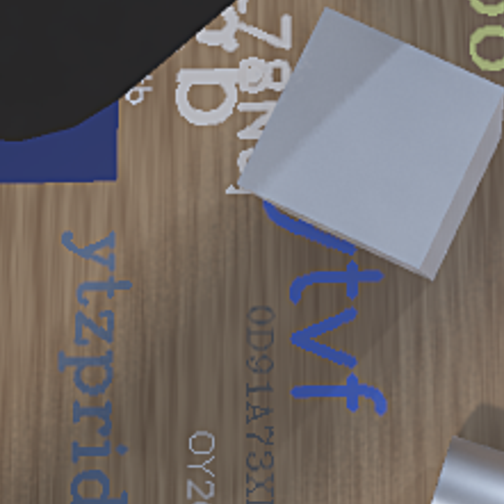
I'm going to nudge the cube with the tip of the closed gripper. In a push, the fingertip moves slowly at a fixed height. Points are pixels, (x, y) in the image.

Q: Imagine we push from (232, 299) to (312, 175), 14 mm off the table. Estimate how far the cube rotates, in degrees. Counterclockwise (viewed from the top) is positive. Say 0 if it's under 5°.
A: -31
